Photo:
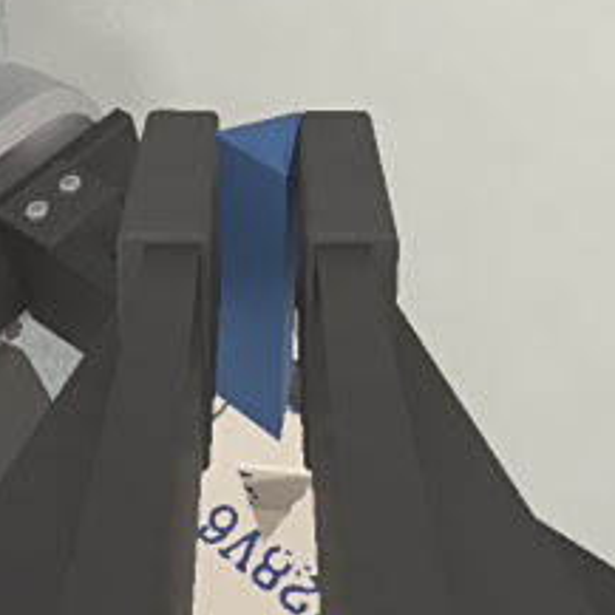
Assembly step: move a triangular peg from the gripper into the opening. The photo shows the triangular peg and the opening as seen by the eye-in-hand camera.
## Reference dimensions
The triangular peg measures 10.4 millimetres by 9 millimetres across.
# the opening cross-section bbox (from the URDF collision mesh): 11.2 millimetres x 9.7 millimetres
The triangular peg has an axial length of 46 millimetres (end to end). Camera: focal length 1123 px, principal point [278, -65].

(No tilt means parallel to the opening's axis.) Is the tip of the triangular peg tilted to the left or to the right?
The tip is tilted to the left.
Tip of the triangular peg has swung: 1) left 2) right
1
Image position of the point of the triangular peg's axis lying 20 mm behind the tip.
[264, 298]
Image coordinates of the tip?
[263, 406]
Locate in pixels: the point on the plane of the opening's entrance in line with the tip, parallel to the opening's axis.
[277, 475]
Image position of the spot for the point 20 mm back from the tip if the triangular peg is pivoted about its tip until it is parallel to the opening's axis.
[241, 299]
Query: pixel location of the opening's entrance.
[272, 491]
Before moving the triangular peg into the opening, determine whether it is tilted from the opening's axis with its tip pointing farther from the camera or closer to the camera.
Farther
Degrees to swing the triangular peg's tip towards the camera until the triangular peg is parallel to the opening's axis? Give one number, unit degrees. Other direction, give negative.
+2
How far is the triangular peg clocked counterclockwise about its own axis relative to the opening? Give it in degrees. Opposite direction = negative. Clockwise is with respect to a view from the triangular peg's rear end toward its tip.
+32
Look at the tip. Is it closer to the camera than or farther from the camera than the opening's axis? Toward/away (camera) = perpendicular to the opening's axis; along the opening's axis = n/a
Farther
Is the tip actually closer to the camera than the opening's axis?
No
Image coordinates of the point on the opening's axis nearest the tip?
[257, 422]
